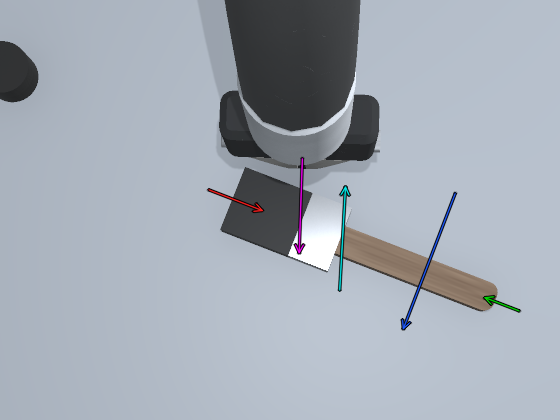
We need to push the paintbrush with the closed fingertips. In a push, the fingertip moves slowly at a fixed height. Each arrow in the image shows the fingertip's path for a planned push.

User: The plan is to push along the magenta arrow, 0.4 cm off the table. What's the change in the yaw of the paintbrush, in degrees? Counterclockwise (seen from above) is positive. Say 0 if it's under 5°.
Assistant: 26
